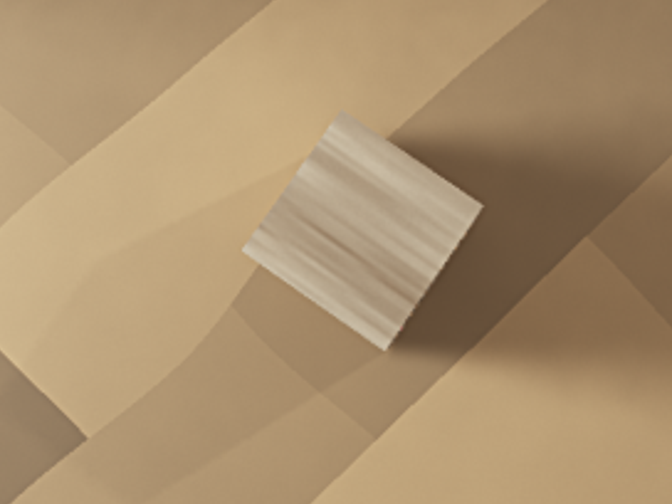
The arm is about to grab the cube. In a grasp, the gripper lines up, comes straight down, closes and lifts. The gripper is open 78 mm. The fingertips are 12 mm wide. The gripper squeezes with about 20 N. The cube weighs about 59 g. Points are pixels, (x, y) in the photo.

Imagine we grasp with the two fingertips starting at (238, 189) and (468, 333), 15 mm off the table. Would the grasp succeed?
Yes.
